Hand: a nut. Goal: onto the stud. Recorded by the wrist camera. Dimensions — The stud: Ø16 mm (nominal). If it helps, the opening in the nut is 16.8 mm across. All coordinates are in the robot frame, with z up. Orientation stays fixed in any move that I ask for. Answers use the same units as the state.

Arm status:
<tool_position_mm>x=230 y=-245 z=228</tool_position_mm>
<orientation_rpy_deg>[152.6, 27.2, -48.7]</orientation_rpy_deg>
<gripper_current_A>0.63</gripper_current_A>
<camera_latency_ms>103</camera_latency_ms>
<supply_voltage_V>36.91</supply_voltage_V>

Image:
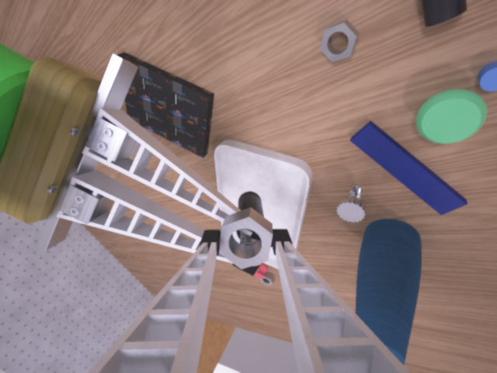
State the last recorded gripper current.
0.63 A
